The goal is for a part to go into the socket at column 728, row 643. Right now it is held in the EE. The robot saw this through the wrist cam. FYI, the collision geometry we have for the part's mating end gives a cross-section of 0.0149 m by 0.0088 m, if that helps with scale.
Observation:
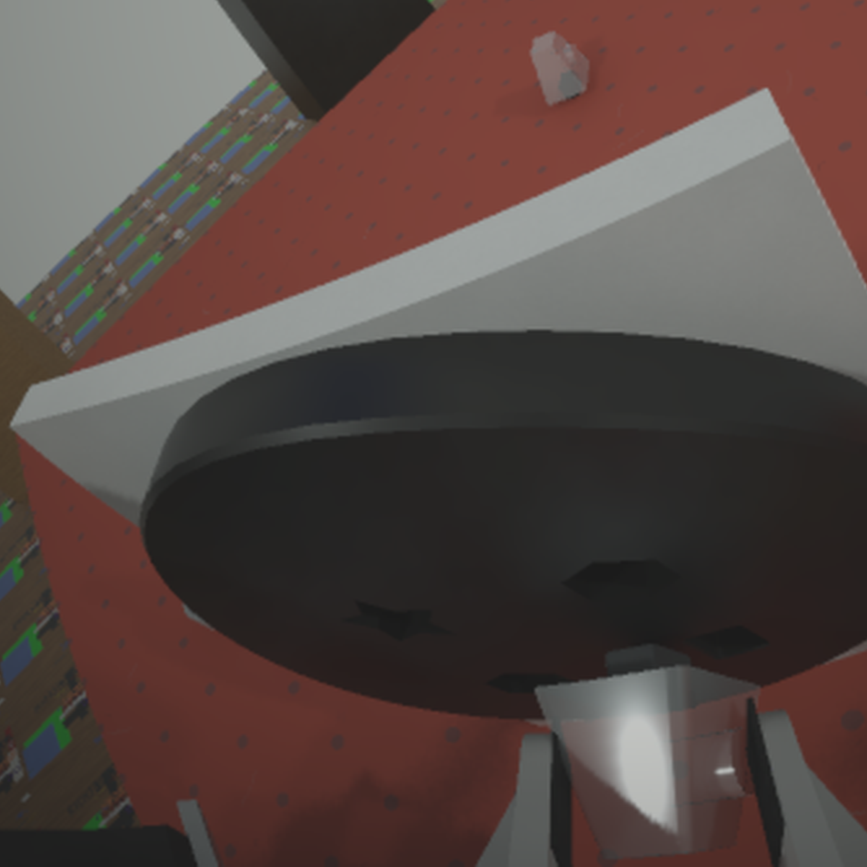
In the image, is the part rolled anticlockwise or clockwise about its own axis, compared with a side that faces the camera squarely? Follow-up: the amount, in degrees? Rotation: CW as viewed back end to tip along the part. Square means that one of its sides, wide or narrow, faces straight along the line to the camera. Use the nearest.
anticlockwise, 25.2°
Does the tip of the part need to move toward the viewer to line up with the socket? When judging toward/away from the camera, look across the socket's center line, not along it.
no
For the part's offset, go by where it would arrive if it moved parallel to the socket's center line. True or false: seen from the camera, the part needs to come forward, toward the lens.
False
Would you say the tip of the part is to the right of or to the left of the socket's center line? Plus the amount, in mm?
left, 13 mm
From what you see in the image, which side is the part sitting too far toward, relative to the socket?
The left
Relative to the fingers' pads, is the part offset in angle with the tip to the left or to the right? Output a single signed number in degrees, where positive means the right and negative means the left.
0.2
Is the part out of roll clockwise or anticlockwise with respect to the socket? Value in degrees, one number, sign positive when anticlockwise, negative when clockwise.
0.8
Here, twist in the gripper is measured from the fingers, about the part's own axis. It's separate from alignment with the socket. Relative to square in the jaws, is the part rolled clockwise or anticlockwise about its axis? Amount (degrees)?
anticlockwise, 25.2°
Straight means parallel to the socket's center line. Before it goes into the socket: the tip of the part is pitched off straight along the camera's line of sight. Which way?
Toward the lens
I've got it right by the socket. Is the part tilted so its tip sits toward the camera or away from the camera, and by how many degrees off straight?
Tip toward the camera, 4.5°
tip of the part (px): (648, 654)
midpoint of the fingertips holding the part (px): (655, 736)
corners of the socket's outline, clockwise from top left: (682, 640), (738, 625), (771, 644), (718, 659)
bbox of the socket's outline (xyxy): [682, 625, 771, 659]
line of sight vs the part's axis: 76.4°
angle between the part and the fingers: 24.9°
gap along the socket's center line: 2 mm
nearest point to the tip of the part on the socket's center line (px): (729, 652)
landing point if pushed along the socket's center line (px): (647, 645)
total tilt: 4.5°
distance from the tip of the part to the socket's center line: 15 mm
